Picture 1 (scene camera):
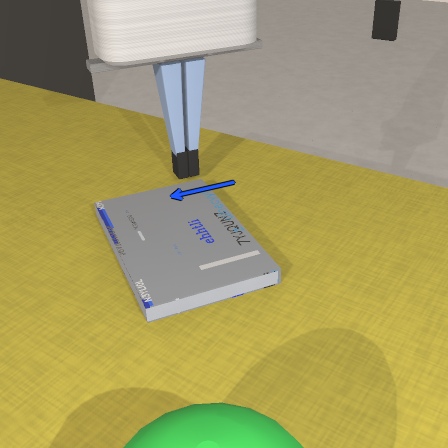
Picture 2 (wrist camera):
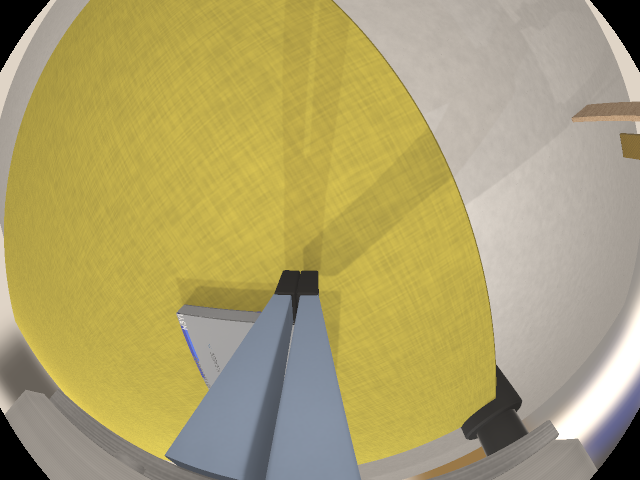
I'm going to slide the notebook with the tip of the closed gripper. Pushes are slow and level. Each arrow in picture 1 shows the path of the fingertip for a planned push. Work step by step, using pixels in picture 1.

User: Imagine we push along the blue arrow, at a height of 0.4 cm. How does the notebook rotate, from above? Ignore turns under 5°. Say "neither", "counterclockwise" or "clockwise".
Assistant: Center of mass: (179, 239)
Path: (233, 182) to (172, 196)
Looking along the push, its line passes 5.8 cm right of the center of mass.
Pushing on the right turns it counterclockwise.
Answer: counterclockwise
